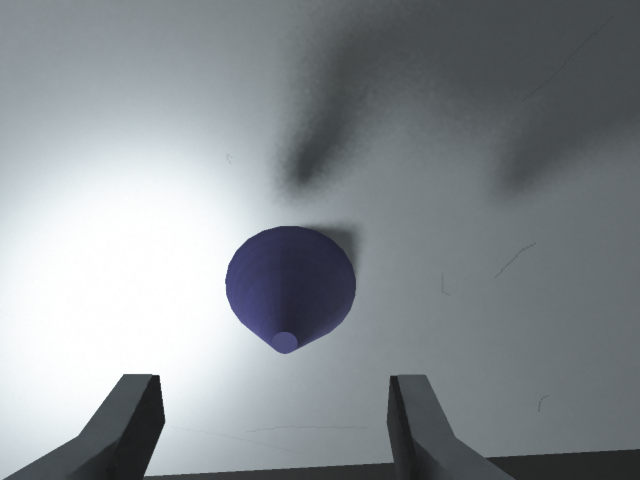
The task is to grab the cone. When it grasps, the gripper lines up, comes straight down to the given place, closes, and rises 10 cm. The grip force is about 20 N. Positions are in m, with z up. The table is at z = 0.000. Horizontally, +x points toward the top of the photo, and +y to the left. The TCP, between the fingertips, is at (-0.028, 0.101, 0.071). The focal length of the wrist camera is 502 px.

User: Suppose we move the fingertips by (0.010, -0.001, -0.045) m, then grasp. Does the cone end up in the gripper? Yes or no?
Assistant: No

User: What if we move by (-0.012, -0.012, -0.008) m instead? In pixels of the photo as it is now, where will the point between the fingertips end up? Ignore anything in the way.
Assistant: (321, 415)

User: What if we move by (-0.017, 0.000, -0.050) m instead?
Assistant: (287, 347)
